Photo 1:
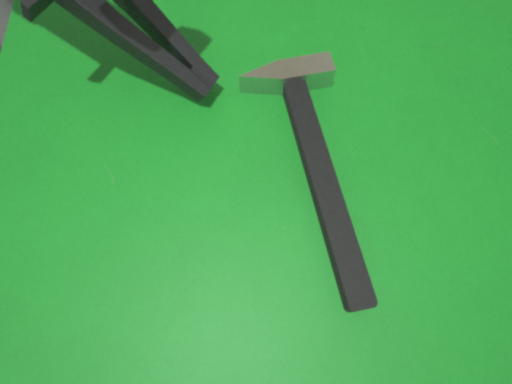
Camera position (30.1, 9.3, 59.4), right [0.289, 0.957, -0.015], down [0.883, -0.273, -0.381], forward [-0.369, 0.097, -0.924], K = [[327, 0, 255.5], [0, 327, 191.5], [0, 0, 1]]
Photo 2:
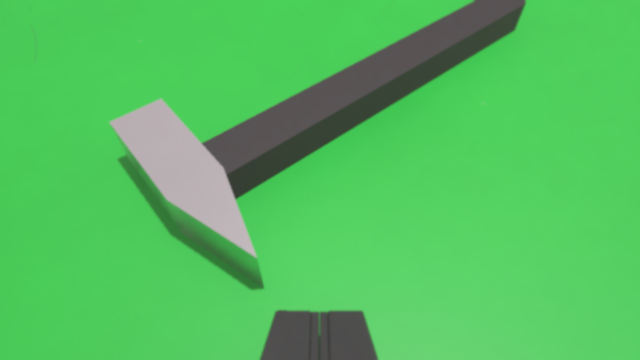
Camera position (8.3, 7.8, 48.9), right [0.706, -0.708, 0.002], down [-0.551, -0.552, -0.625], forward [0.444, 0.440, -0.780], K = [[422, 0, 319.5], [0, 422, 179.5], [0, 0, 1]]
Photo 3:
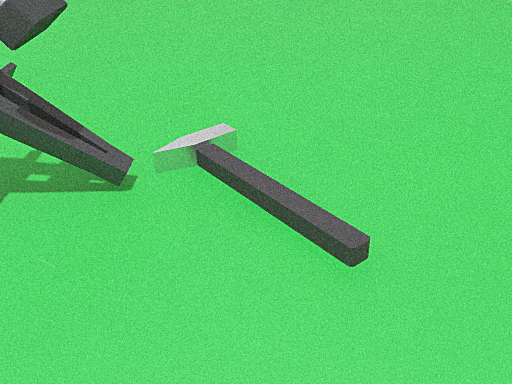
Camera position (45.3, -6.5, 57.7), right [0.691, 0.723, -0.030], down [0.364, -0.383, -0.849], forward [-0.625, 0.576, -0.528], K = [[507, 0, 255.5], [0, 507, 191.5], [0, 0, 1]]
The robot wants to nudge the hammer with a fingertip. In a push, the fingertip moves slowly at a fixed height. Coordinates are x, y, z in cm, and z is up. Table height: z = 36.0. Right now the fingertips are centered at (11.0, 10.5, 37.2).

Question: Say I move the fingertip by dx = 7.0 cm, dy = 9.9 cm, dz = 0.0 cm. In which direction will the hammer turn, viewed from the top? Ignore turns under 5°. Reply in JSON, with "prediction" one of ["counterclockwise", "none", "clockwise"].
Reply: {"prediction": "counterclockwise"}

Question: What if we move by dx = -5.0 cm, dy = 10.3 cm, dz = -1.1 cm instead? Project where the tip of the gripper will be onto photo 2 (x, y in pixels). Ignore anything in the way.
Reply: (7, 237)
